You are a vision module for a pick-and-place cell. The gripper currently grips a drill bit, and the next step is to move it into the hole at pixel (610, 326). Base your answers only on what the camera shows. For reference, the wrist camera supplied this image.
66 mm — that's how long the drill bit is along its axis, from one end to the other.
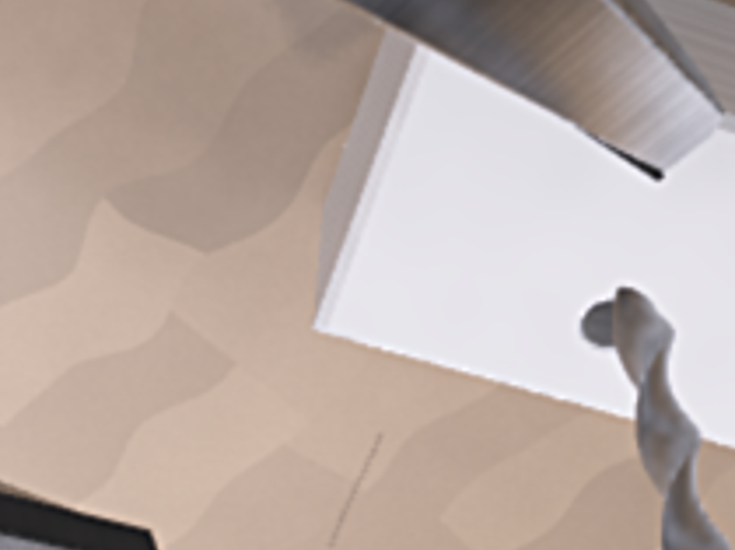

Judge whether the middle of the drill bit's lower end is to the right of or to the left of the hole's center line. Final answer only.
Right

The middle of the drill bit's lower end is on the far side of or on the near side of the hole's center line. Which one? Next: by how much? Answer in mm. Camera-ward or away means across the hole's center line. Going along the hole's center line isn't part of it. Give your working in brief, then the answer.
Leading end at (636, 305), hole at (610, 326)
Gap along the axis ≈ 13.4 mm
Pushed straight in, it lands at (627, 210)
Its miss has a component of 112.5 px to the near side
Scale that way ≈ 9.15 px/mm
Offset = 112.5 / 9.15 = 12.3 mm
Final answer: 12.3 mm to the near side

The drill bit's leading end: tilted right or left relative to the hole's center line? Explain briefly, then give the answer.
Leading end at (636, 305)
20 mm back along its center line: (675, 465)
If it were straight, that would be at (651, 465)
The difference has a component of 23.9 px right
At about 13.07 px/mm, that's 23.9 / 13.07 = 1.8 mm
Its back end leans asin(1.8 / 20) = 5° that way, so its leading end points left
Final answer: Left

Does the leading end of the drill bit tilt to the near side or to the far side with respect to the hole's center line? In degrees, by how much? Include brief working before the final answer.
If it were straight, the drill bit would be seen about 37° from end-on
It's seen about 38° from end-on
Its back end leans 38 - 37 = 1° to the far side, so its leading end points to the near side
Final answer: 1° to the near side

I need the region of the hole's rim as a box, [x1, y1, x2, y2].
[580, 302, 639, 349]

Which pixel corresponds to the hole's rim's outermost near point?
(608, 302)

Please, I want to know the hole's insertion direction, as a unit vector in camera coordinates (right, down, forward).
[0.00, -0.76, 0.65]

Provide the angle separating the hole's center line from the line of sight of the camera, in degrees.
38
